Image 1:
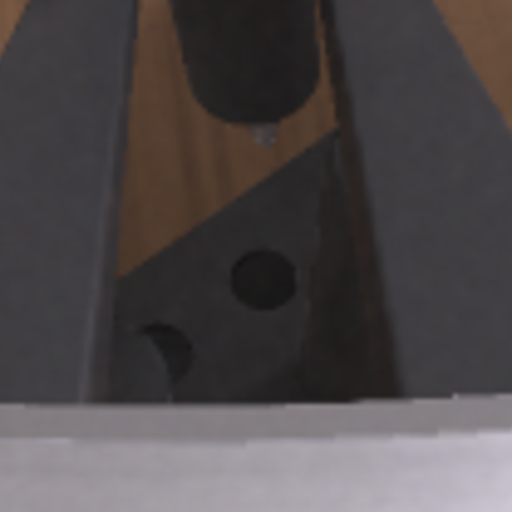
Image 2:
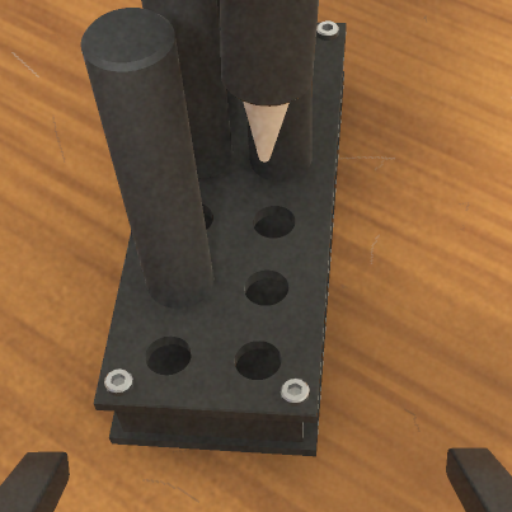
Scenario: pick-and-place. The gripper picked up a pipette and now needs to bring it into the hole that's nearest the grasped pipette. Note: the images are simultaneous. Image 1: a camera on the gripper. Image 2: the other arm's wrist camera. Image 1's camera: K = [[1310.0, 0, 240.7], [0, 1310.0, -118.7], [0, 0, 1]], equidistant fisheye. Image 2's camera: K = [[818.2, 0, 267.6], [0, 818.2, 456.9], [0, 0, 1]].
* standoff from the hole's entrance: 42.3 mm
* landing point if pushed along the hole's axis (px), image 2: x=272, y=289
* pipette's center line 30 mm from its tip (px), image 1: x=244, y=14
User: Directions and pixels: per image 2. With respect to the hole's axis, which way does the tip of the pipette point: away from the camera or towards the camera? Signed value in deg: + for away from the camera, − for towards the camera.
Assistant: -4
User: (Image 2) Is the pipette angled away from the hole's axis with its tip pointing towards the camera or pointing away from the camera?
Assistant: towards
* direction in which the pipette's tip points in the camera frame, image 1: [0.10, 0.66, 0.74]
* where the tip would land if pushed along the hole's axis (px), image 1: x=259, y=271
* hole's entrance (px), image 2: x=266, y=287
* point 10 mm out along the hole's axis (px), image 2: x=264, y=261
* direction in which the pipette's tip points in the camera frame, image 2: [-0.03, 0.52, 0.85]
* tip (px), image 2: x=264, y=158
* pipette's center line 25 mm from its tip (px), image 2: x=267, y=41
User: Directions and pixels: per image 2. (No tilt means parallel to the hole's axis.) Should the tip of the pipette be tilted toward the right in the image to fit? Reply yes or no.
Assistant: yes
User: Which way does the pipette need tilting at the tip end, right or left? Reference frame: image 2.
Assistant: Right
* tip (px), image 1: x=266, y=141
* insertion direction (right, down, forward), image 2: [0.04, 0.45, 0.89]
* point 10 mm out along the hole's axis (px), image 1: x=265, y=253
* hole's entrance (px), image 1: x=263, y=279
